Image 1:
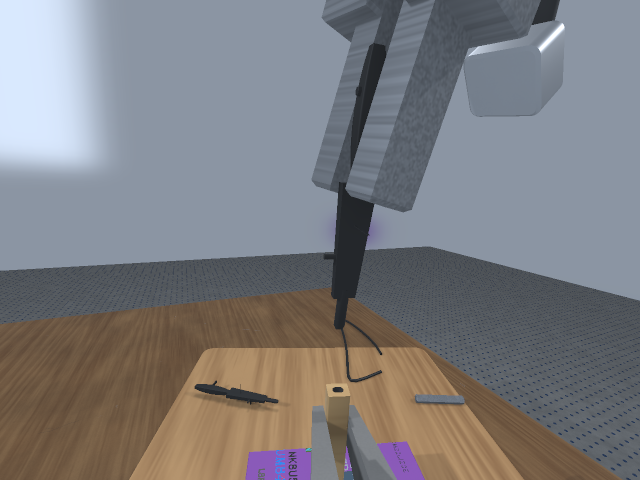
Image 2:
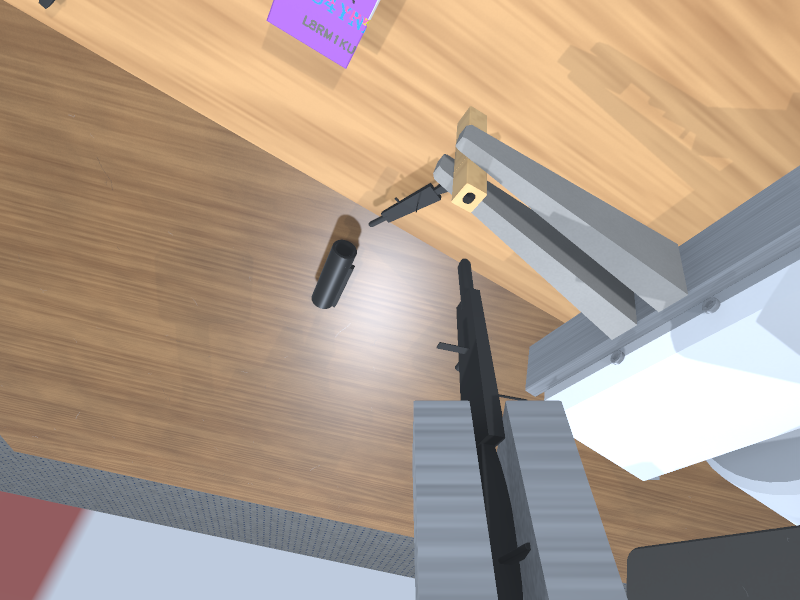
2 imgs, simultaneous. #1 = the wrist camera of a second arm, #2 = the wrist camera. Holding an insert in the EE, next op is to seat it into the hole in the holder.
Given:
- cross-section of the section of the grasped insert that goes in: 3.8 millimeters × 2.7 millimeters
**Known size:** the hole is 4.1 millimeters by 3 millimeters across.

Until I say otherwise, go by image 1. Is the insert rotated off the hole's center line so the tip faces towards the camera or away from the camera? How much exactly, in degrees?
Away, 6 degrees
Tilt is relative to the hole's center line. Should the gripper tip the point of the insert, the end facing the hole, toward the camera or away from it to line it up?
Toward the camera
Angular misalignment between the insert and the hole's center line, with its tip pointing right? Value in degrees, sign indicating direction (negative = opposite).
-3
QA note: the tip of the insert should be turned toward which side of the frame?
Right
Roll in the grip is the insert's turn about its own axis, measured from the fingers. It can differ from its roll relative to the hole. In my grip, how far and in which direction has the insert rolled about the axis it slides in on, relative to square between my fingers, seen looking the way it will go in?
19° clockwise
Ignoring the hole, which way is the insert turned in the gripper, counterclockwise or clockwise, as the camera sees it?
It's turned clockwise in the gripper.
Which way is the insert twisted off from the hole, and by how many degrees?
Counterclockwise, 10°
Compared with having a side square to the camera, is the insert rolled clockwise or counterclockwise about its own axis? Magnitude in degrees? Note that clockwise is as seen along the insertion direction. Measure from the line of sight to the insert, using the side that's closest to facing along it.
Unclear from this view: somewhere between 4 degrees counterclockwise and 37 degrees counterclockwise. I'd look again from closer, or from another side.
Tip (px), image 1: (338, 328)
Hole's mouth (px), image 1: (337, 389)
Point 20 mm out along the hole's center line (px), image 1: (341, 339)
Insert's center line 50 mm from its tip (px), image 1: (358, 181)
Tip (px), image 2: (463, 262)
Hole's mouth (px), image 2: (468, 198)
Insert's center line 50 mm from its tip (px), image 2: (484, 451)
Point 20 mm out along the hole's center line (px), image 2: (466, 247)
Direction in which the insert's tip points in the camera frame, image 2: [0.00, -0.76, 0.64]
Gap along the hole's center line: 24 mm
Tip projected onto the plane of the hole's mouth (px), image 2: (466, 201)
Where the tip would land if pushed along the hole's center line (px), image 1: (334, 389)
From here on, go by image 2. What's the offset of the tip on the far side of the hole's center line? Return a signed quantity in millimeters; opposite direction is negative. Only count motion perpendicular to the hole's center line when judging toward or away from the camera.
1
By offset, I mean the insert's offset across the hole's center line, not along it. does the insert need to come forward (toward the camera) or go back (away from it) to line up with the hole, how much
forward, 1 mm
